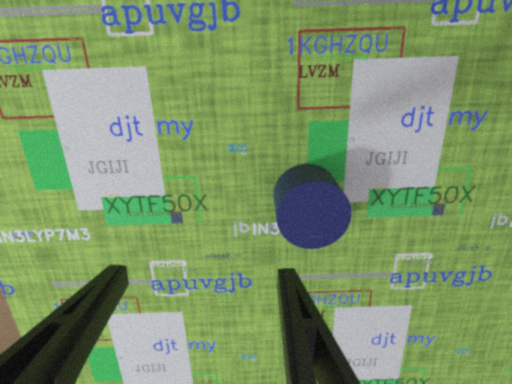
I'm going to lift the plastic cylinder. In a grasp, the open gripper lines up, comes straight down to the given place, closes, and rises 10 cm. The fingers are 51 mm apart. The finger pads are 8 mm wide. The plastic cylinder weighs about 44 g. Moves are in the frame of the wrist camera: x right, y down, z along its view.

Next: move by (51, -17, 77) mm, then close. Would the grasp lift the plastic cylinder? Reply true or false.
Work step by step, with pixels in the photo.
Open fingertips: (267, 212) and (355, 214)
Their height above the table: 30 mm
Way in: clear.
The fingers overlap it by 3 mm from their tips.
Width at the pads: 42 mm
Once gripped, the pads press on it head-on.
Weight: about 44 g
Center of mass: (309, 204), 1 mm horizontally from the middle of where it's gripped
The pads can hold that.
Answer: true

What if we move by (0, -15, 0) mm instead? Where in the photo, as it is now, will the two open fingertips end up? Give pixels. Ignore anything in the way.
(128, 231) and (277, 234)
